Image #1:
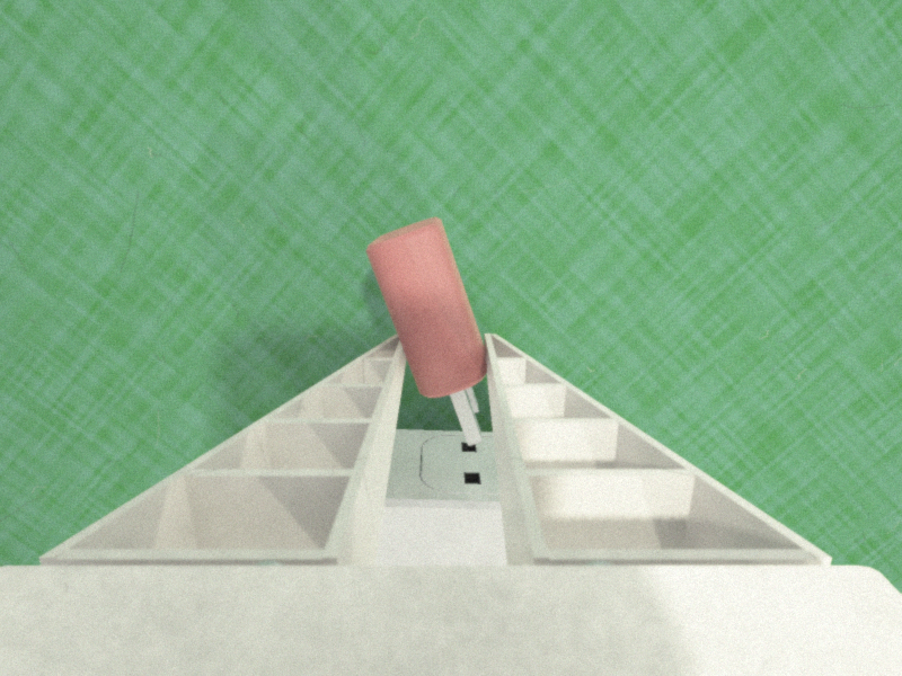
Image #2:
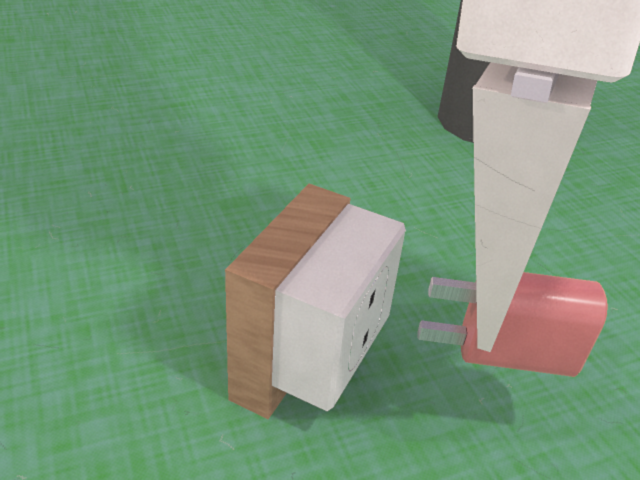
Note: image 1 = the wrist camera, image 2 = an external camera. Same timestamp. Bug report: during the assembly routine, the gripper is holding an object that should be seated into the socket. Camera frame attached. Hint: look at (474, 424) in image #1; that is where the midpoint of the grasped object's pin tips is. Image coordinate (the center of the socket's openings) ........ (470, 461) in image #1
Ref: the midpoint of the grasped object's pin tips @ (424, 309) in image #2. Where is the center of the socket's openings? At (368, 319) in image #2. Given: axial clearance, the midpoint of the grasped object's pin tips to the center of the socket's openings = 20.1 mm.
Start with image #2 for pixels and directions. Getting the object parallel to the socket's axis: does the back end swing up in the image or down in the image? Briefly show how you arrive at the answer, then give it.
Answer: Tip at (424, 309)
50 mm back along its center line: (559, 327)
If it were straight, that would be at (560, 362)
The difference has a component of 34.7 px up in the image
At about 2.81 px/mm, that's 34.7 / 2.81 = 12.3 mm
Its back end leans asin(12.3 / 50) = 14° that way, so its tip points down in the image
So: Down
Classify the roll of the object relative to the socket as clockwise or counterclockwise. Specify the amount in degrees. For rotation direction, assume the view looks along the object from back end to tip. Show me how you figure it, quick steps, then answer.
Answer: Across its tip, its midline runs from (417, 335) to (431, 280)
Matched to the socket, that would run from (417, 335) to (431, 281)
So it's rolled about 1° clockwise
So: Clockwise, 1°
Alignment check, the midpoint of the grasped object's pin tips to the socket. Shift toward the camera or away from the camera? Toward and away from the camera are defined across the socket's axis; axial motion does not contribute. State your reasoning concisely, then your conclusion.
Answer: Image #2: tip at (424, 309), socket at (368, 319)
Image #1: tip at (474, 424), socket at (470, 461)
Let g be the gap along the axis, d the offset away from image #2's camera, and s the offset downward in image #2
s ≈ -11.4 mm
In image #2 it looks 17.5 mm out along the axis: 0.98 g + 0.21 d = 17.5
In image #1 it looks 0.4 mm across the axis (right is positive): -0.76 d + 0.65 s = 0.4
Solving: g = 20.1 mm, d = -10.3 mm
So: Away
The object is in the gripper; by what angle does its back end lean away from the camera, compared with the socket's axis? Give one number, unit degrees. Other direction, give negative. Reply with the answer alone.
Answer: +16
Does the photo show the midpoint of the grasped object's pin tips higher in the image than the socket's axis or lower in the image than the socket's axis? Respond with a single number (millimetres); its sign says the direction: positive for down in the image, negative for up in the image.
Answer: -11.4
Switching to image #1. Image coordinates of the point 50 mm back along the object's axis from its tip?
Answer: (416, 264)
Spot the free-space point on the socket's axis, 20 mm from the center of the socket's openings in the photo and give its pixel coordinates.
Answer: (473, 405)
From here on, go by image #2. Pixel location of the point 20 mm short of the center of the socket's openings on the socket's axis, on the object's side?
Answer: (416, 338)
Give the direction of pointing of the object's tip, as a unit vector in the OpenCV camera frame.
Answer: [-0.99, -0.13, 0.02]
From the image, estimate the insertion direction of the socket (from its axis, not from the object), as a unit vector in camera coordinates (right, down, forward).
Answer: [-0.89, -0.33, 0.32]
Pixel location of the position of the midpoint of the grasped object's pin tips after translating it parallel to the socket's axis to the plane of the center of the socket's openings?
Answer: (374, 289)
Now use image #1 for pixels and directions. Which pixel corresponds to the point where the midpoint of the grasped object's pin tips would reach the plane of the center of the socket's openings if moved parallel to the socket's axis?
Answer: (470, 485)
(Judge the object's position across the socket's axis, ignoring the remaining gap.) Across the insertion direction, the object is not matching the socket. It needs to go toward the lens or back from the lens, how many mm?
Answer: Back from the lens, 15.4 mm.
